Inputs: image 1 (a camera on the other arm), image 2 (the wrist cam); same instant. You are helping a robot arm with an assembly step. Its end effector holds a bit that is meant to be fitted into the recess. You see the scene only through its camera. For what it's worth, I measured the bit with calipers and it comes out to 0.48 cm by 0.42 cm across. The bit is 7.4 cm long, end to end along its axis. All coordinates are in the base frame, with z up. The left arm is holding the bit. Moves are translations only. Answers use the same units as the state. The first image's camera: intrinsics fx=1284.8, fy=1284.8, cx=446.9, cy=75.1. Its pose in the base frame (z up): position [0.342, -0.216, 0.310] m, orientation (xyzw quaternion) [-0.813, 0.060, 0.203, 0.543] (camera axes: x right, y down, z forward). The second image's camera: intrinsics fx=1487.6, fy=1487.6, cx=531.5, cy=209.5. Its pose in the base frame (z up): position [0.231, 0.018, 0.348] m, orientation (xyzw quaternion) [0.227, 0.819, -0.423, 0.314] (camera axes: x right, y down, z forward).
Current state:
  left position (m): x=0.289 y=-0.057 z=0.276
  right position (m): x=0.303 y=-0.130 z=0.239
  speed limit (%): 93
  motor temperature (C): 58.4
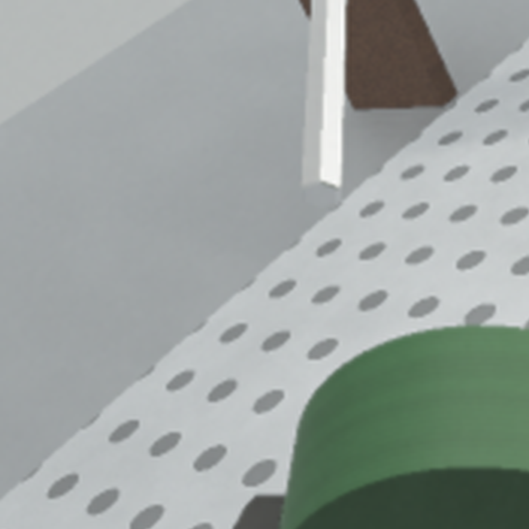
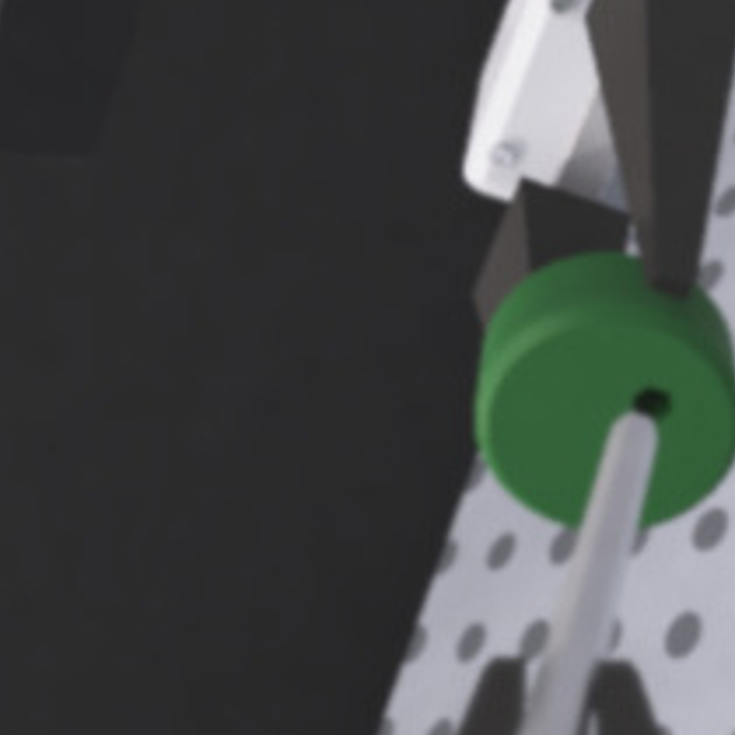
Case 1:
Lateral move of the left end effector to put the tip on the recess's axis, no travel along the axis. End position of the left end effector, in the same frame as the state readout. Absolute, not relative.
x=0.298 y=-0.054 z=0.263

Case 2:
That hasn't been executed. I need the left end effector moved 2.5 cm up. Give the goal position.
x=0.289 y=-0.057 z=0.301
